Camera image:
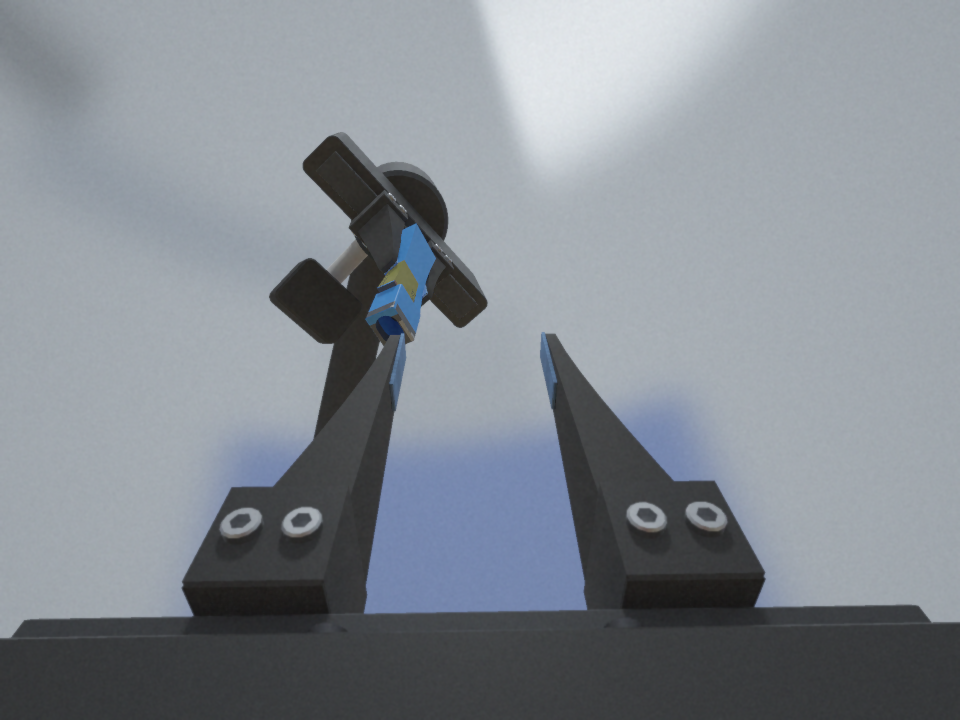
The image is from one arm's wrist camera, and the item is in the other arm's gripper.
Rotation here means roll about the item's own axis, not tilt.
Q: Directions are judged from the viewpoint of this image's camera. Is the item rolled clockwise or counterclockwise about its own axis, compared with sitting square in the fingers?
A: clockwise
